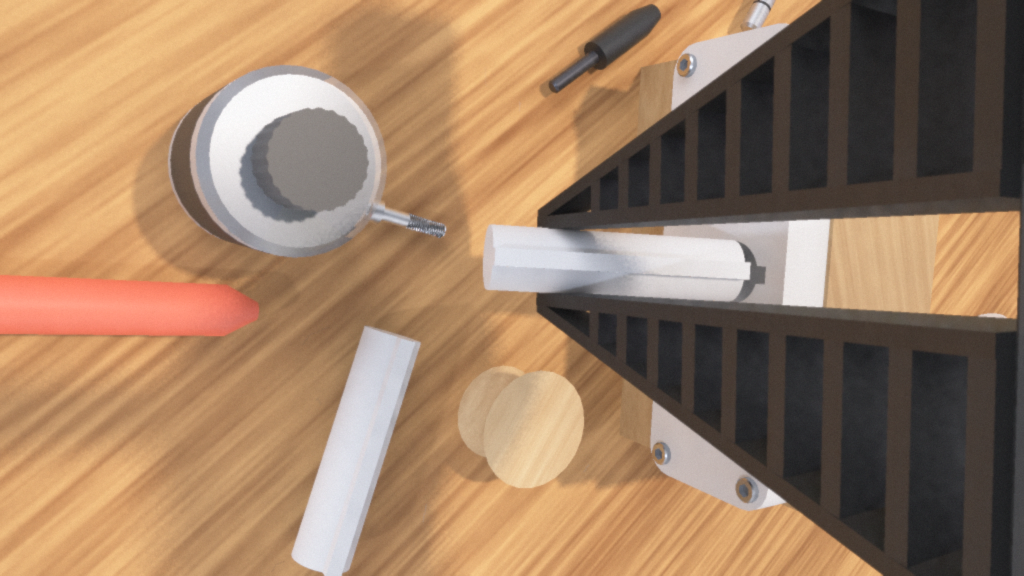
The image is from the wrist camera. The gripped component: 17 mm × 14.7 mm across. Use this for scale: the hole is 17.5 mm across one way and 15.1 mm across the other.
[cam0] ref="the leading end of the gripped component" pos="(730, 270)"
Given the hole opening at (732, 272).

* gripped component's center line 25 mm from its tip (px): (630, 265)
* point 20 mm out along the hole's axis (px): (671, 272)
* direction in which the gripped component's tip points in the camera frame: [0.98, 0.05, 0.19]
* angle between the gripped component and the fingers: 110.5°
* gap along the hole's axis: 3 mm
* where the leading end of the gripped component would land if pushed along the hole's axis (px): (738, 270)

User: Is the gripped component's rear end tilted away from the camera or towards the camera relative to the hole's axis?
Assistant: away

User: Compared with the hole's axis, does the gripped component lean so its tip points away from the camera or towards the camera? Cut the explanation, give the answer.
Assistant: towards

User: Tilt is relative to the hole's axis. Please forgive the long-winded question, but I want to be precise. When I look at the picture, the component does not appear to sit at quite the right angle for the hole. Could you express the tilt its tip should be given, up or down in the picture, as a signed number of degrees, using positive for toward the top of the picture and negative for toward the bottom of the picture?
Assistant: +3.0°

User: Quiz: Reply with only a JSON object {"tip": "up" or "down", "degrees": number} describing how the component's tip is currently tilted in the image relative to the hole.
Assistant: {"tip": "down", "degrees": 3.0}

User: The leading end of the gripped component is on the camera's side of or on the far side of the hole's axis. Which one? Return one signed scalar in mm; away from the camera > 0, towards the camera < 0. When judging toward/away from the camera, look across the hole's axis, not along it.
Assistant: -2

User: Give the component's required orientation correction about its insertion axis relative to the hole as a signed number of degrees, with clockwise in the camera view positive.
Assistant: 4.1°

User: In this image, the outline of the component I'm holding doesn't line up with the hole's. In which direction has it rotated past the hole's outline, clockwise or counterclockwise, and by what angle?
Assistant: Counterclockwise, 4.1°.
